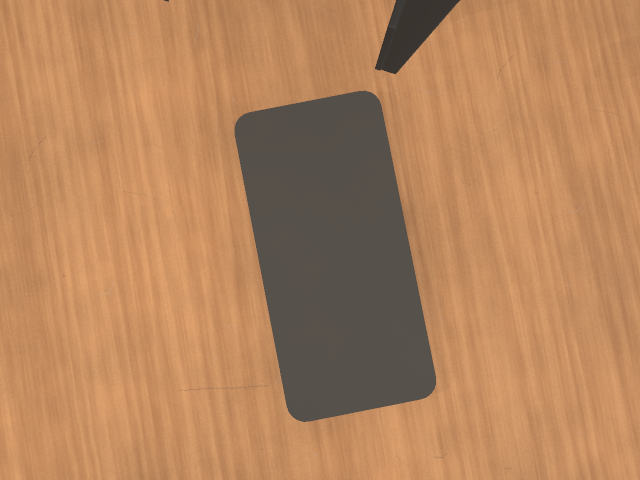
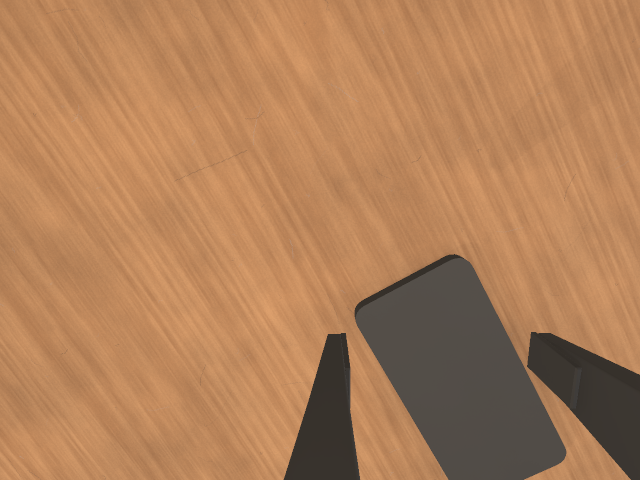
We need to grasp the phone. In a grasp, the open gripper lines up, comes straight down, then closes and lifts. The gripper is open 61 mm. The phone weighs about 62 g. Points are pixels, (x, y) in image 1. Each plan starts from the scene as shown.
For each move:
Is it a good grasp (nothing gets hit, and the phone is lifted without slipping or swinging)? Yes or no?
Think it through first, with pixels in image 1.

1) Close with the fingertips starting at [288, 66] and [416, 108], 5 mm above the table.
Way in: clear.
The fingers overlap it by 3 mm from their tips.
They only catch its edge, so the first finger pushes it aside.
Answer: No

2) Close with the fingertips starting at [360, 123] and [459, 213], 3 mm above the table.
Way in: a finger hits the phone at [370, 109].
Answer: No
